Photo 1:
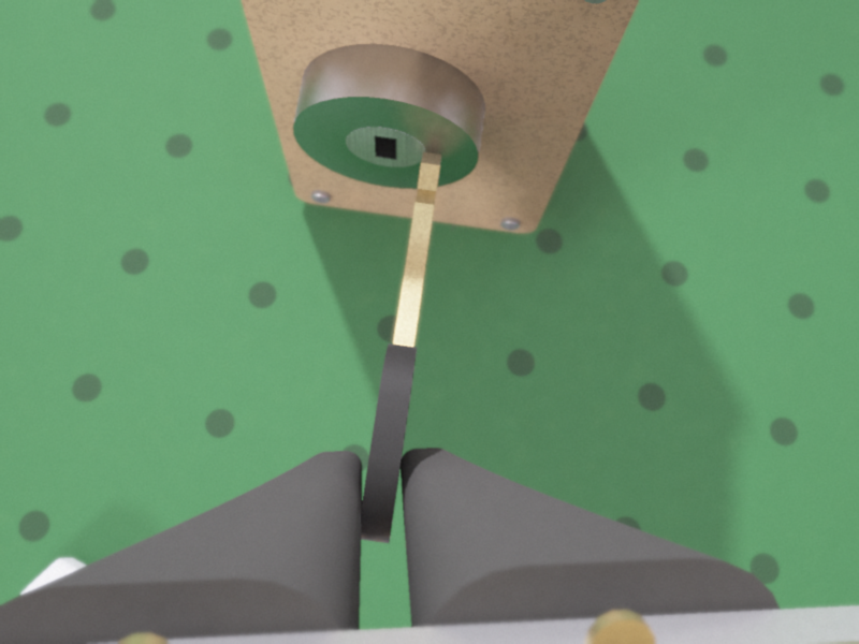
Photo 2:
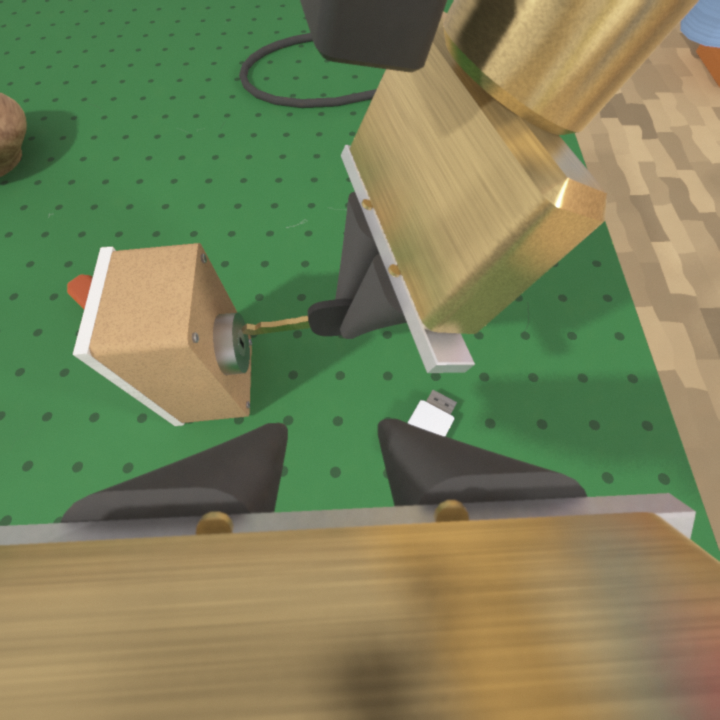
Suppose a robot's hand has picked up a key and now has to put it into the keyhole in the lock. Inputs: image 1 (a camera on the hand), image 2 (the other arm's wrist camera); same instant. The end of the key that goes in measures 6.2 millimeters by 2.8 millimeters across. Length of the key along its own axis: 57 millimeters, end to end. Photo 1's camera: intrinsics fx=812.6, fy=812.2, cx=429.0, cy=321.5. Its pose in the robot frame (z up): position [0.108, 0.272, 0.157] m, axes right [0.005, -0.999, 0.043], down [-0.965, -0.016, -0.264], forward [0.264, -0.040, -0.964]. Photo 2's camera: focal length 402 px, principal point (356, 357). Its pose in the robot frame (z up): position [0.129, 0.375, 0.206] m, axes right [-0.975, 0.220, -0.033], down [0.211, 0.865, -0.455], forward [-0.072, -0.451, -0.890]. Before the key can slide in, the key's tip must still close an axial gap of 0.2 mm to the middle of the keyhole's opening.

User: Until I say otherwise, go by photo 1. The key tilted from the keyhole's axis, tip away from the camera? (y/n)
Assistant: yes

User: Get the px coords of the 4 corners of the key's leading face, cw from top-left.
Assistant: (423, 152), (441, 154), (440, 160), (422, 158)

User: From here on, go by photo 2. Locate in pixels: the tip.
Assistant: (242, 330)

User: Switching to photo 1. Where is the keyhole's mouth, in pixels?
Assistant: (385, 147)

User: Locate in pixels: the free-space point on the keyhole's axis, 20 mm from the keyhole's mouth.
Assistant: (365, 271)

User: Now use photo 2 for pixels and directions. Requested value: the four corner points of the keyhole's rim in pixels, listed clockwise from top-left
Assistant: (239, 336), (243, 343), (243, 349), (239, 342)

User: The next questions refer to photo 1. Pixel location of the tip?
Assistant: (432, 156)

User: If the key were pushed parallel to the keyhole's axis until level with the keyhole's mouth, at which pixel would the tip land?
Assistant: (432, 155)

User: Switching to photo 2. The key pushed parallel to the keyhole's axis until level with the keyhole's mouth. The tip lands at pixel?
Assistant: (242, 330)

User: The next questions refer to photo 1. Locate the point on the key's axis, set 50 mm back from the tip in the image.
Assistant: (382, 488)

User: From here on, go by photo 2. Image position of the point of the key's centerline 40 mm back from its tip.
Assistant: (327, 319)

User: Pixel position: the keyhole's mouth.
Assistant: (241, 343)

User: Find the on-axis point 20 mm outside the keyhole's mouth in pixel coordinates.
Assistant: (284, 338)

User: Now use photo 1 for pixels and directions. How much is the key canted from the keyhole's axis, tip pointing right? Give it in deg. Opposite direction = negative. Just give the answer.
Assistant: 0

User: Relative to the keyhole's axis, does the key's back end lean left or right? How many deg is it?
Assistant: 0 degrees

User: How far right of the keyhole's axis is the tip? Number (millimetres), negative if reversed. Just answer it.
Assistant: 7

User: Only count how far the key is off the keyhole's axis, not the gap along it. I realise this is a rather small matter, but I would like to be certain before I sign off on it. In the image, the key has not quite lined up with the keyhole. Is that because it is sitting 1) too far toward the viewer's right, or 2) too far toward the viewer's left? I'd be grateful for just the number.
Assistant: 1

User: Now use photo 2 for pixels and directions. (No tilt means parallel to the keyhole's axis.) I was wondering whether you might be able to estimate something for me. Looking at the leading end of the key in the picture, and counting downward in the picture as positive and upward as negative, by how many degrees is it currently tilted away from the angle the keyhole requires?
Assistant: +2°

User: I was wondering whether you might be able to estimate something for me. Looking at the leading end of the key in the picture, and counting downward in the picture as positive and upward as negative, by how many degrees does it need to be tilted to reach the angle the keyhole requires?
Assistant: -2°

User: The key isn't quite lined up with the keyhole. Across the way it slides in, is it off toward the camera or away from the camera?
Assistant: away

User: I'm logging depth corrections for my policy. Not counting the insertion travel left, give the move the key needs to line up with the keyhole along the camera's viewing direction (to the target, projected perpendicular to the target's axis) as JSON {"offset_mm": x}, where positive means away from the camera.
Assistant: {"offset_mm": -4}
